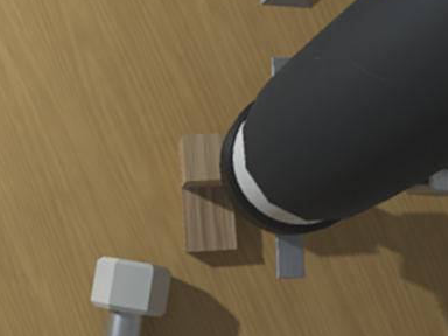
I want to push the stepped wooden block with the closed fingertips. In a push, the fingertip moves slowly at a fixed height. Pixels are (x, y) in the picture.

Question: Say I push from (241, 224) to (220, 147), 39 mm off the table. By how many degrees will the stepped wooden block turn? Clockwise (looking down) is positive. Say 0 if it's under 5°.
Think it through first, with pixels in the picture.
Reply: In the picture, it goes mostly up.
The center of mass is at (207, 176).
The push's line passes right of the center of mass.
Pushing up, right of the center of mass, turns it counterclockwise.
Answer: -33
